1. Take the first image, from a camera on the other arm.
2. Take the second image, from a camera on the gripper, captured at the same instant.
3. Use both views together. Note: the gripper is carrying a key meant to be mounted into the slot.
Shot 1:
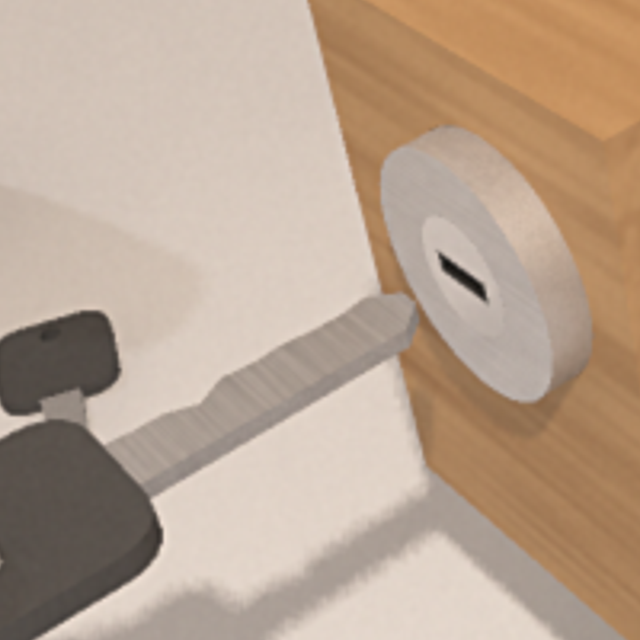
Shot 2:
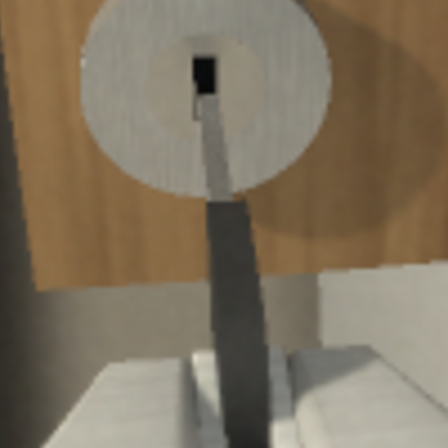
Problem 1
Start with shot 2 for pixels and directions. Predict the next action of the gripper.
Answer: It's lined up and straight, so slide it straight in.
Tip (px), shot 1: (411, 306)
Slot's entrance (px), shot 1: (463, 277)
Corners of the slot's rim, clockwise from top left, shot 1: (437, 249), (484, 284), (489, 305), (442, 270)
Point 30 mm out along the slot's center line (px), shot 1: (205, 426)
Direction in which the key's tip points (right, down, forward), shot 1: [0.79, -0.47, 0.40]
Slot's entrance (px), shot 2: (205, 88)
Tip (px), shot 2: (207, 114)
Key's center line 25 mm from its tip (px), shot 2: (222, 241)
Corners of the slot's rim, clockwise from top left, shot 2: (192, 56), (216, 54), (219, 119), (195, 121)
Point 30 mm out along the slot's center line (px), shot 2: (224, 233)
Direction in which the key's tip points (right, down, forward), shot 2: [0.00, -0.44, 0.90]
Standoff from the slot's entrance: 0.006 m
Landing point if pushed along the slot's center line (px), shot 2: (204, 88)
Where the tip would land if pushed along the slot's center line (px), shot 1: (462, 276)
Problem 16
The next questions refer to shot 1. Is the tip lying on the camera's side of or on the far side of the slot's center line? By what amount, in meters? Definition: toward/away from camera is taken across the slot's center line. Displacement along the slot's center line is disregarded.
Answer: 0.000 m
